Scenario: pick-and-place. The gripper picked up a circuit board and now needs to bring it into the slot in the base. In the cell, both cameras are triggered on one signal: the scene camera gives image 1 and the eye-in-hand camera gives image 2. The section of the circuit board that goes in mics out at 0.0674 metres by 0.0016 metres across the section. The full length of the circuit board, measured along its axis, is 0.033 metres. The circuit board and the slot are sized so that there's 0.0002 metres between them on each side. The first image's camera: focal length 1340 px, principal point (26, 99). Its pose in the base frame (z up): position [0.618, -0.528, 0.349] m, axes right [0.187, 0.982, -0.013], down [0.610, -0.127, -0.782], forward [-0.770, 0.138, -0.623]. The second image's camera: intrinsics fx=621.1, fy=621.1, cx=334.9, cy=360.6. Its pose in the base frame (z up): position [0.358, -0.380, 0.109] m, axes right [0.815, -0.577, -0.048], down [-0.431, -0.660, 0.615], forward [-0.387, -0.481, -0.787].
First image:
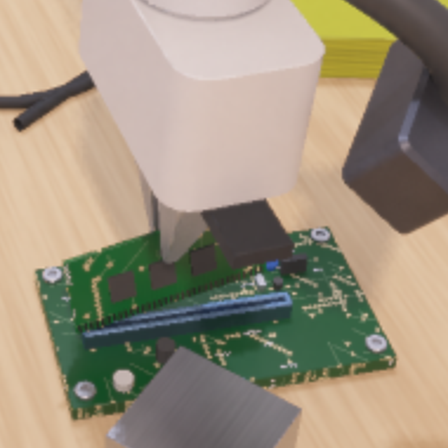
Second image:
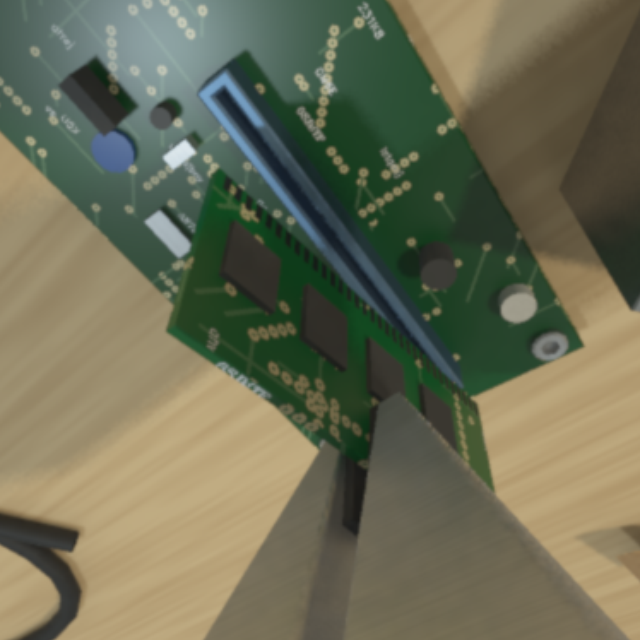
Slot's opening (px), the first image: (187, 312)
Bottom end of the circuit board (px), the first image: (172, 301)
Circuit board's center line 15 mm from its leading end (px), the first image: (168, 269)
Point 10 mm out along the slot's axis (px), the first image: (189, 292)
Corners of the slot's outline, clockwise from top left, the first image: (91, 325), (281, 296), (283, 300), (92, 329)
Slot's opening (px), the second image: (349, 263)
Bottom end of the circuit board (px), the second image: (367, 307)
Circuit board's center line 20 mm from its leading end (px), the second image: (370, 397)
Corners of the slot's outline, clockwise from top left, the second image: (218, 102), (228, 94), (448, 383), (439, 387)
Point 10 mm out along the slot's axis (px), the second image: (347, 293)
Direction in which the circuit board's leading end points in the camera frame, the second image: [0.01, -0.72, 0.70]
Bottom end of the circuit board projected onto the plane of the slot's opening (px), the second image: (367, 287)
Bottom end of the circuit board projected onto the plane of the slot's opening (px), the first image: (171, 315)

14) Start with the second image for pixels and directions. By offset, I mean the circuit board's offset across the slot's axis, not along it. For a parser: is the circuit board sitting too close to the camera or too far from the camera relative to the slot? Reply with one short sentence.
It is too far from the camera.

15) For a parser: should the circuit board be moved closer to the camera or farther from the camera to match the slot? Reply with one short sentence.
It should be moved closer to the camera.

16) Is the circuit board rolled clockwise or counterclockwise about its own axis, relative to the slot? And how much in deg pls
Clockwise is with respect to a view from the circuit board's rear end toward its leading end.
Counterclockwise, 6°

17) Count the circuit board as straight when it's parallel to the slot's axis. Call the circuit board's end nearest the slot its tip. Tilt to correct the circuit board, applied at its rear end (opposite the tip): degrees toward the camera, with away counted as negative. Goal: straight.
8°

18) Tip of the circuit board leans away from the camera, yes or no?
No

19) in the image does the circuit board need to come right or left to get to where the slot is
left

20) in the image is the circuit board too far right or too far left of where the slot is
too far right
